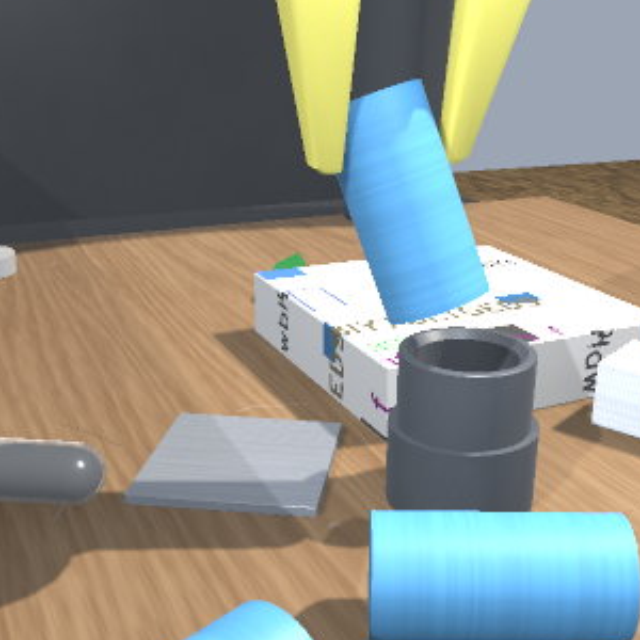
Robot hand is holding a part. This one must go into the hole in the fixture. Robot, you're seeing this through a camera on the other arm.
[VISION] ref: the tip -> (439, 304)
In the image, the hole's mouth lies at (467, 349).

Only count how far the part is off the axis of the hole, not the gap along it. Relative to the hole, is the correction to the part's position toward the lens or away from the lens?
Away from the lens
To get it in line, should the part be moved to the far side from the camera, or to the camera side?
To the far side from the camera, 3 mm.
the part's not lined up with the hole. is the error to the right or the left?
to the left
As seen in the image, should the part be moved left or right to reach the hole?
Right
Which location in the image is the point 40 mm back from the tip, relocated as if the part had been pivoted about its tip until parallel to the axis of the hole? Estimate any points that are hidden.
(448, 131)
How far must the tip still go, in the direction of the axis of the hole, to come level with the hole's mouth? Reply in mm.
12 mm
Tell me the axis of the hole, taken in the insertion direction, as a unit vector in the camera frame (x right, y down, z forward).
[-0.03, 0.94, 0.35]
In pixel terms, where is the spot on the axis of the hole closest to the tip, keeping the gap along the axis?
(470, 302)
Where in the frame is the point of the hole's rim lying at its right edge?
(520, 352)
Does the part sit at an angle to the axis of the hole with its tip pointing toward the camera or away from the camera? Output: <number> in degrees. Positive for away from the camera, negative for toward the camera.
-7
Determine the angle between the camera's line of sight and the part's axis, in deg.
80°
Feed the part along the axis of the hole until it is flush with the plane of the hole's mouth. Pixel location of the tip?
(436, 351)
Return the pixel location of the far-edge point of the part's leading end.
(442, 294)
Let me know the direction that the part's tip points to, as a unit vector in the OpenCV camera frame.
[0.33, 0.93, 0.18]
